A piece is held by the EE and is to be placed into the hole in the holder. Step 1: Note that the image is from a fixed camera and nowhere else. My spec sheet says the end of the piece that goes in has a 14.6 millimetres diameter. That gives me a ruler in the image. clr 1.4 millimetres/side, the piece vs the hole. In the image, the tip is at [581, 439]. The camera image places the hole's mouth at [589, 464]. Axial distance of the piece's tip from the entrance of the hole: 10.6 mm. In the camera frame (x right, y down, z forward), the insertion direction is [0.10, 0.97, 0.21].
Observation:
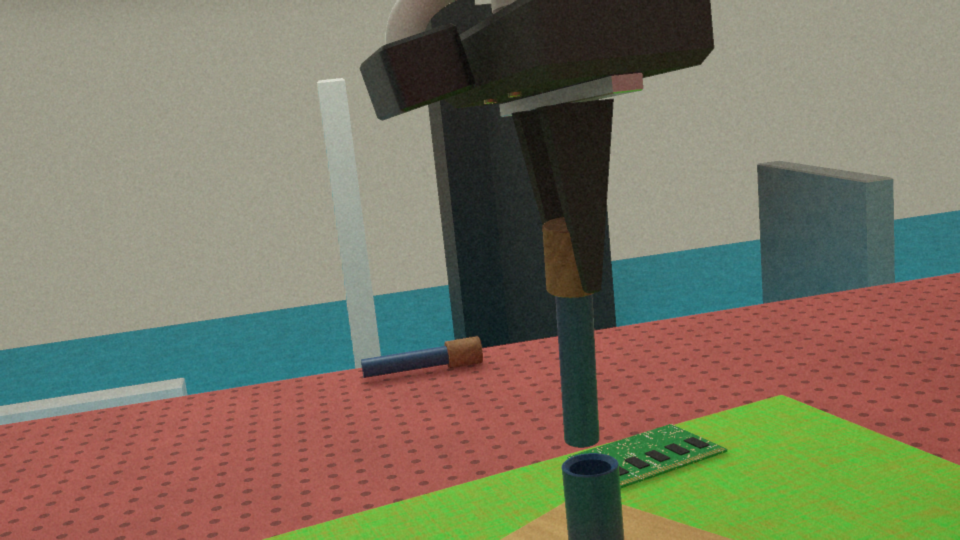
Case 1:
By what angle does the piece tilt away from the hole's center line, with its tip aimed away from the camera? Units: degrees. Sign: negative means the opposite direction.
6
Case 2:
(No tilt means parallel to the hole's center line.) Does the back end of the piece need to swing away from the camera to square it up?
Yes
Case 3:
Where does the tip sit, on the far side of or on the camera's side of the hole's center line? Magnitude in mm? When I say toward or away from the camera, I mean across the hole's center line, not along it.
Far side, 1.6 mm
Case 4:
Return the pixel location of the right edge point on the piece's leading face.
[599, 438]
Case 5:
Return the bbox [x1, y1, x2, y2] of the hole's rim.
[568, 455, 610, 473]
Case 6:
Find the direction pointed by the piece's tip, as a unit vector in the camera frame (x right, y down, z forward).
[0.08, 0.95, 0.32]
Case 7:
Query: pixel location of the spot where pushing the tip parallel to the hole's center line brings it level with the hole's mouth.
[583, 463]
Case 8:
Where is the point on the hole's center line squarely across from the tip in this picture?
[587, 440]
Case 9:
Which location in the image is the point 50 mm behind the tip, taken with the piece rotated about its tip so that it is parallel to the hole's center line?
[571, 322]
